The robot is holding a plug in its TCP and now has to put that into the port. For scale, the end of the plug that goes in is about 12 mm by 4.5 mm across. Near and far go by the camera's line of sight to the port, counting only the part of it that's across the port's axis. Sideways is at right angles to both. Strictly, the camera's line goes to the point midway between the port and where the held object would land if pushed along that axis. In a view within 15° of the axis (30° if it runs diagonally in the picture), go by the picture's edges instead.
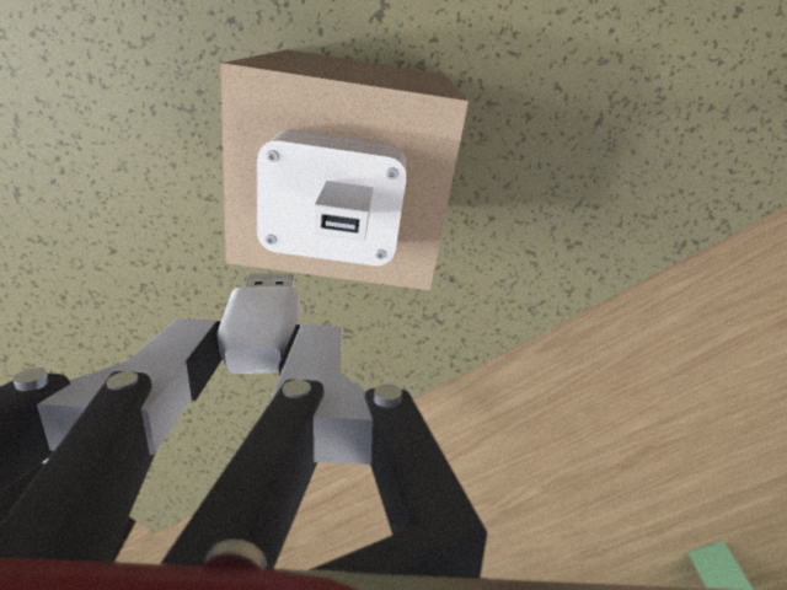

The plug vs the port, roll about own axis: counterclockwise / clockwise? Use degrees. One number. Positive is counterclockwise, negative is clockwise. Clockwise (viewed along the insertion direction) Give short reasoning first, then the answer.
Across its leading end, its midline runs from (249, 280) to (294, 280)
Matched to the port, that would run from (249, 278) to (294, 282)
So it's rolled about 5° counterclockwise
=> 5
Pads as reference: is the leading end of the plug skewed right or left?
Left
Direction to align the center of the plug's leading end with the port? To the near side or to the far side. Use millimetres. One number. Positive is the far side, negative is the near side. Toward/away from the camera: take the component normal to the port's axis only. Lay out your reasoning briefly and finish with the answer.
Leading end at (272, 280), port at (340, 223)
Gap along the axis ≈ 33.5 mm
Pushed straight in, it lands at (295, 234)
Its miss has a component of 27.7 px to the far side
Scale that way ≈ 2.79 px/mm
Offset = 27.7 / 2.79 = 9.9 mm
=> -9.9
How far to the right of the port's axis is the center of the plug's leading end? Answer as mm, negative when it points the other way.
-11.9
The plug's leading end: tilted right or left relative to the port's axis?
Left
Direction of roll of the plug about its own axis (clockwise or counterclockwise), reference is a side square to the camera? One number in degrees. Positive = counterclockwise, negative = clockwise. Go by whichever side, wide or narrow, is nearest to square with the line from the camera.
15
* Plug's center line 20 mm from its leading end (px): (262, 319)
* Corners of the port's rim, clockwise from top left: (321, 214), (359, 219), (358, 233), (320, 227)
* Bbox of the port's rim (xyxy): [320, 214, 359, 233]
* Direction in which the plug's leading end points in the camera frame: [-0.11, -0.49, 0.86]
